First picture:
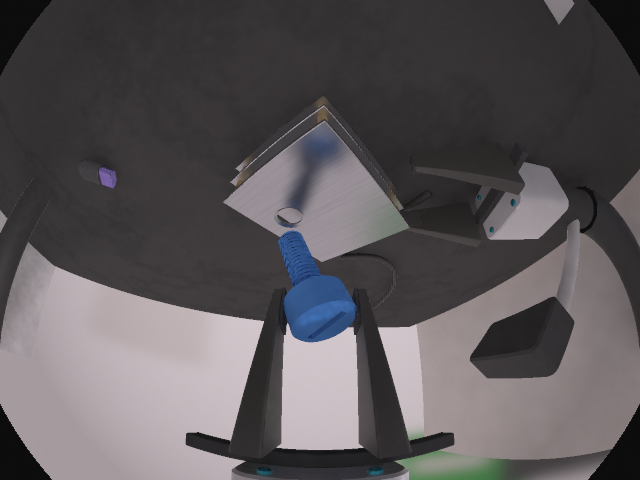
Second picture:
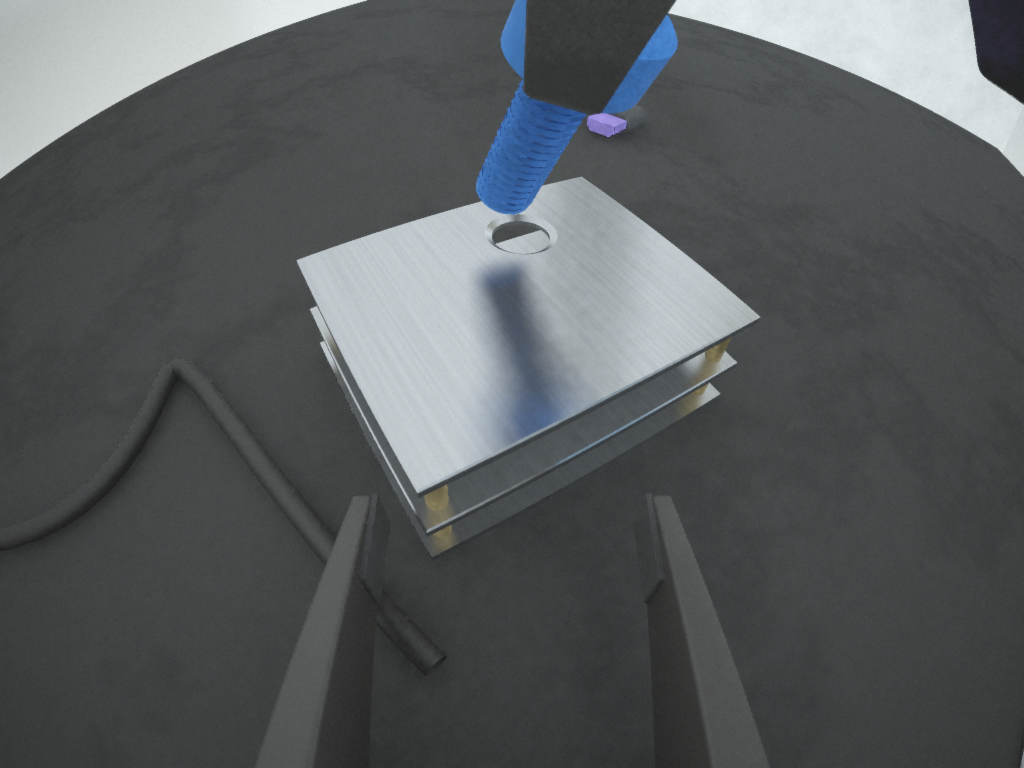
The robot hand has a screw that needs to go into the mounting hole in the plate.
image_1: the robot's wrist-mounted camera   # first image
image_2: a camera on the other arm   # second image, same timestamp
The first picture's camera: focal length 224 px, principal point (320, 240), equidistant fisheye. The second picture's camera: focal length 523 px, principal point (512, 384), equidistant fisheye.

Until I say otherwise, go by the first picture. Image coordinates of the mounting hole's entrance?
(289, 218)
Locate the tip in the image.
(290, 240)
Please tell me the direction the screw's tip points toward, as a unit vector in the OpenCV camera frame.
[-0.33, -0.58, 0.75]
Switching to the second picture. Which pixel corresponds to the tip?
(503, 191)
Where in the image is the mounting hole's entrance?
(521, 233)
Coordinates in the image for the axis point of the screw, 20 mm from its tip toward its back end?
(528, 143)
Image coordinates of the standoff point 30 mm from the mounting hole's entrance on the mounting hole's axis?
(528, 135)
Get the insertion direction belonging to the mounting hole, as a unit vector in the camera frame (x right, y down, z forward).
[-0.05, 0.64, 0.77]
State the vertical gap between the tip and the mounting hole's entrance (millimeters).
13.5
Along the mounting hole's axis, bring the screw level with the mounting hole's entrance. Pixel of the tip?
(501, 233)
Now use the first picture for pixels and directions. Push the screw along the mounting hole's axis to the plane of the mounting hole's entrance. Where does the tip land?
(292, 223)
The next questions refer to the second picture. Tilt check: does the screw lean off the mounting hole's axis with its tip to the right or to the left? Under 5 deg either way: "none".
left
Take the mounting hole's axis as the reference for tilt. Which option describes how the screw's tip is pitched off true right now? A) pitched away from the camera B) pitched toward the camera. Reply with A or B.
A
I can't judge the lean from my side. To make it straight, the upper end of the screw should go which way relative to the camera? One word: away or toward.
away
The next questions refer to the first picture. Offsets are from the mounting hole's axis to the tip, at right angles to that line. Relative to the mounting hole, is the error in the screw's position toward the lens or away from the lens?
Away from the lens
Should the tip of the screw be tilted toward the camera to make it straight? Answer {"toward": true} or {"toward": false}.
{"toward": true}
